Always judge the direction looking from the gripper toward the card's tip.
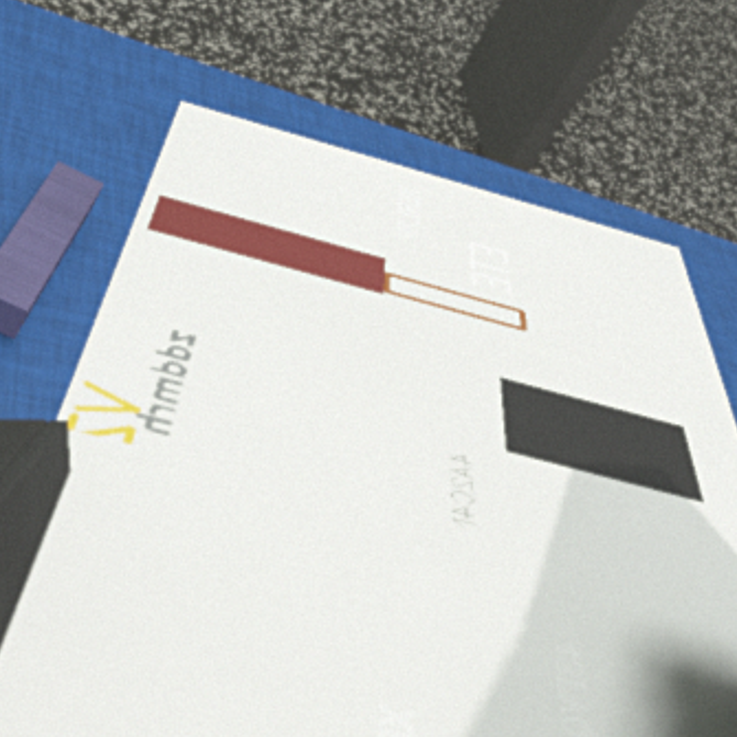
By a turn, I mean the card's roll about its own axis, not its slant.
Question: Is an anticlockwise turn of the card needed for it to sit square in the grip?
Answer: Yes
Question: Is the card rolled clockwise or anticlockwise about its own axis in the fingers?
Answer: Clockwise
